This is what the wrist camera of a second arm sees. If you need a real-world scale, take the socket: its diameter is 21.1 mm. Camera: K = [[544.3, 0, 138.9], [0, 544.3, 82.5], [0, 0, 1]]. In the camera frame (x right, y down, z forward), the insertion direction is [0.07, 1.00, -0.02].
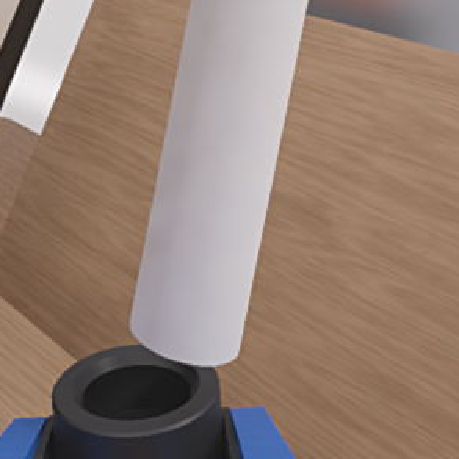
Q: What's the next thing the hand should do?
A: Tilt the held tube's tail end 14.6° left and 2.8° farther from the camera, pivoting on its tip. Shift the held tube 10 mm left and 5 mm farther from the camera. Then guide it straight in.
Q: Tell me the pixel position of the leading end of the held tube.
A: (183, 333)
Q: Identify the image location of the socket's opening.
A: (135, 381)
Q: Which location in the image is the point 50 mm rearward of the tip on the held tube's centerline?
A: (235, 69)
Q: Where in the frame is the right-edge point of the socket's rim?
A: (189, 378)
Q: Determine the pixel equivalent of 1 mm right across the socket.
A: 5.1
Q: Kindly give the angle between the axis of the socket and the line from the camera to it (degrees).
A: 62.5°
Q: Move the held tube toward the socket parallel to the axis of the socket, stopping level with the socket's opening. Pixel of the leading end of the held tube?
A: (188, 391)
